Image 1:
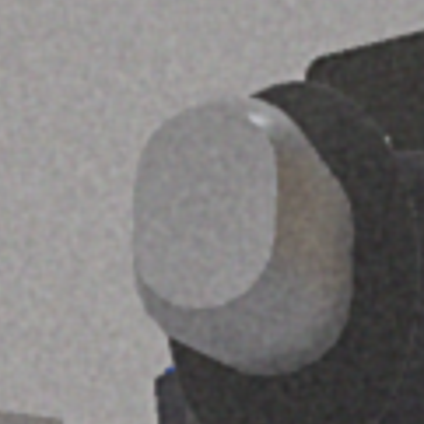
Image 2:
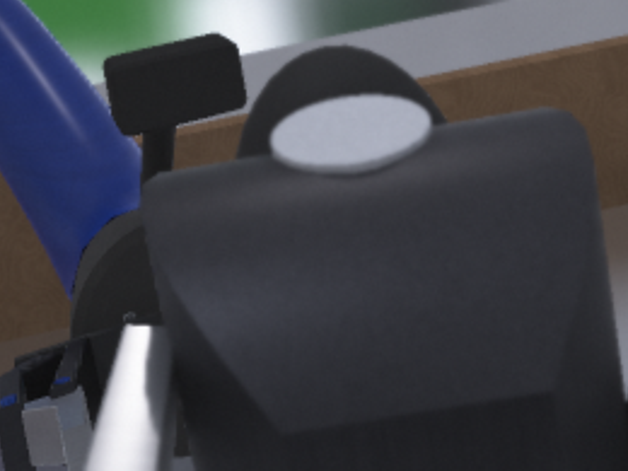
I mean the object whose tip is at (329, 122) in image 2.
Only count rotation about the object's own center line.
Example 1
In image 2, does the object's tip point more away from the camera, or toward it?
away
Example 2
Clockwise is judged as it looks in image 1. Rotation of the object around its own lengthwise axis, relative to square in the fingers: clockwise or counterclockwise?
clockwise
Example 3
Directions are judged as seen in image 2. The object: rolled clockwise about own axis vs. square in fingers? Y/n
no
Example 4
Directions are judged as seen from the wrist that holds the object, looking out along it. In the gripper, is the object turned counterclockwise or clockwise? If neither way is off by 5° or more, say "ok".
counterclockwise
